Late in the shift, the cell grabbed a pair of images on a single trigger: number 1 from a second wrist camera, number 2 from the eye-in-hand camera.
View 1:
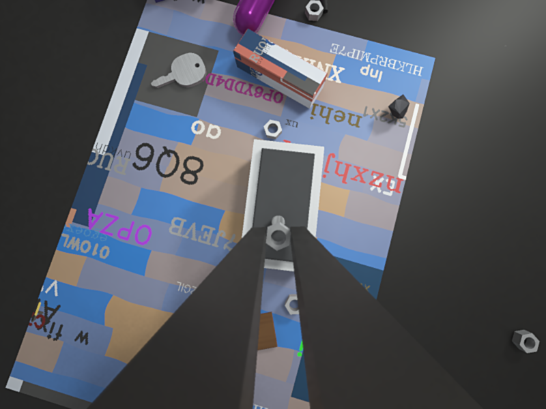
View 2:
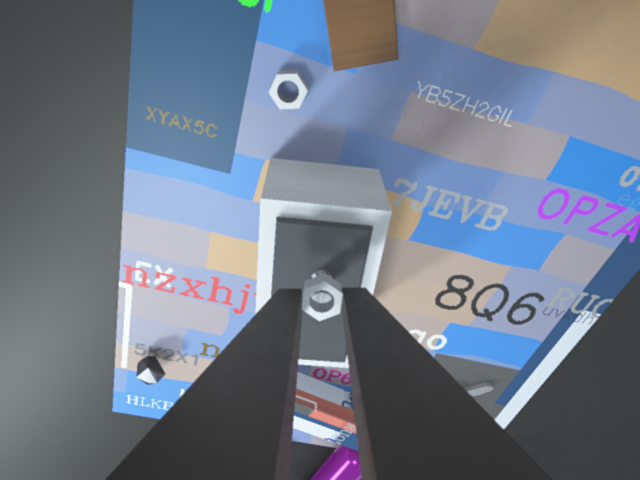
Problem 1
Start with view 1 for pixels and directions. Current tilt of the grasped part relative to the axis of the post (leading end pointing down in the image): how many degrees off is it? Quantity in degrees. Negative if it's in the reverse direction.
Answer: -12

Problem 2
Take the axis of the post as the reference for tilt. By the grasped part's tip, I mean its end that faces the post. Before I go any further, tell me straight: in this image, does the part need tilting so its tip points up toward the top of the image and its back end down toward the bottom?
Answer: No

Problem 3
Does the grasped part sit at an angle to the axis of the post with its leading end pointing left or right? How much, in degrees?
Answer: 1° left

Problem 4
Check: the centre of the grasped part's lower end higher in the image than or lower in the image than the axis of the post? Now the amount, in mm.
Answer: 6.9 mm lower

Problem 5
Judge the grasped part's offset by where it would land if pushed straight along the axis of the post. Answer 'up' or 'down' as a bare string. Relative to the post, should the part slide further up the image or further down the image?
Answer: up
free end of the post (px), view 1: [278, 222]
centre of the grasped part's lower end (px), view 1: [278, 234]
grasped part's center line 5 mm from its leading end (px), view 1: [278, 236]
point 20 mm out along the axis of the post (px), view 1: [278, 222]
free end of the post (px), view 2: [321, 300]
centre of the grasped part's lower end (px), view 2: [322, 292]
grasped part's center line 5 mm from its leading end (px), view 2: [322, 299]
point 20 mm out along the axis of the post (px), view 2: [322, 341]
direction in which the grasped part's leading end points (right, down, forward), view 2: [0.01, -0.35, 0.94]
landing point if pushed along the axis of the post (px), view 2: [322, 285]
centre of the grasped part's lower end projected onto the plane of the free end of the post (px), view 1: [278, 234]

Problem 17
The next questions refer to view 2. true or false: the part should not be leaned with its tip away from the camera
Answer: true
